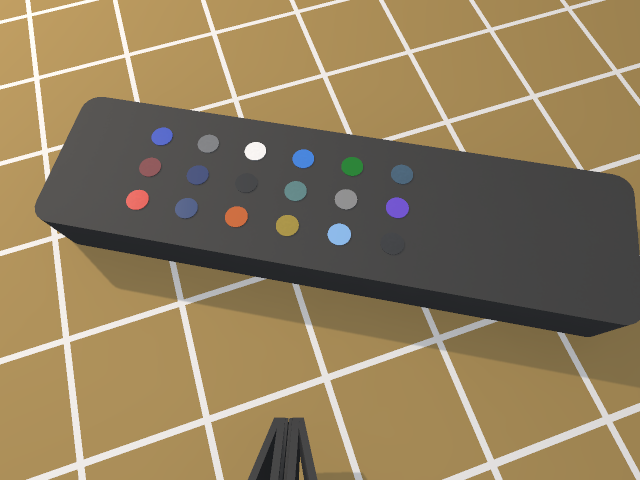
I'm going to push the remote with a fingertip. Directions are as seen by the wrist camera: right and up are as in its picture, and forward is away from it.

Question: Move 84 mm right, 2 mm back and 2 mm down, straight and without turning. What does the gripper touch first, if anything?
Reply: Nothing

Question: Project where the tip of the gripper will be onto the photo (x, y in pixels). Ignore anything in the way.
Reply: (604, 441)

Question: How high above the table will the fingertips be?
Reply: 12 mm

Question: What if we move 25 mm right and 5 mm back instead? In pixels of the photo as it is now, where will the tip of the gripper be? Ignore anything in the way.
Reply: (383, 438)
